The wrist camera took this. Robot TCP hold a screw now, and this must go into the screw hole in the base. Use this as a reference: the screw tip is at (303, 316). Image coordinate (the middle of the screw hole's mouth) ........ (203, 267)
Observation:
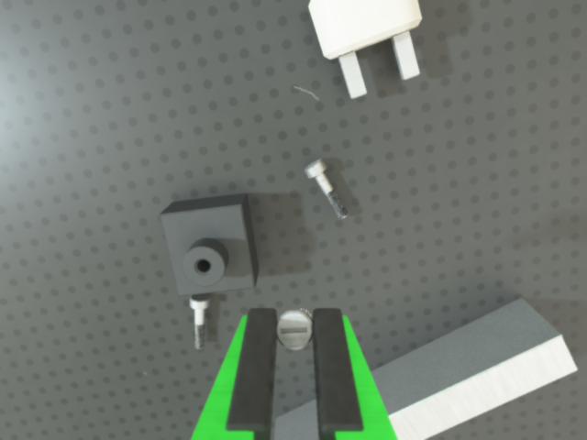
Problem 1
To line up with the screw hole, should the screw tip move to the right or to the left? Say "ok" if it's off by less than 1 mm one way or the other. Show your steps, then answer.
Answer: Tip at (303, 316), screw hole at (203, 267)
Gap along the axis ≈ 43.6 mm
Pushed straight in, it lands at (301, 261)
Its miss has a component of 93.9 px to the right
Scale that way ≈ 2.43 px/mm
Offset = 93.9 / 2.43 = 38.6 mm
Answer: left
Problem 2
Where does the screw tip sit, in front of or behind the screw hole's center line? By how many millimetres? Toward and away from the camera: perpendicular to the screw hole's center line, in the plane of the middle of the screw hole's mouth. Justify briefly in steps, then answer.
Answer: Tip at (303, 316), screw hole at (203, 267)
Gap along the axis ≈ 43.6 mm
Pushed straight in, it lands at (301, 261)
Its miss has a component of 28.2 px toward the viewer
Scale that way ≈ 2.23 px/mm
Offset = 28.2 / 2.23 = 12.6 mm
Answer: in front, 12.6 mm
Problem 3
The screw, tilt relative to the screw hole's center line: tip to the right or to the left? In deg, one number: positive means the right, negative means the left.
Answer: 11
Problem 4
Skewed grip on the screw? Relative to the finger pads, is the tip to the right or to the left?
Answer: right
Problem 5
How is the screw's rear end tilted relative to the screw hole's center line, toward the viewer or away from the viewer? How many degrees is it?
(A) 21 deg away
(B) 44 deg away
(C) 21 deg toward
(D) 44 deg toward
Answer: C
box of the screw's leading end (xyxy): [295, 308, 310, 324]
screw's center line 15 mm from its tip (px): (298, 322)
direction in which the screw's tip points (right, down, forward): [0.10, 0.10, 0.99]
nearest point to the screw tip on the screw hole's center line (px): (174, 323)
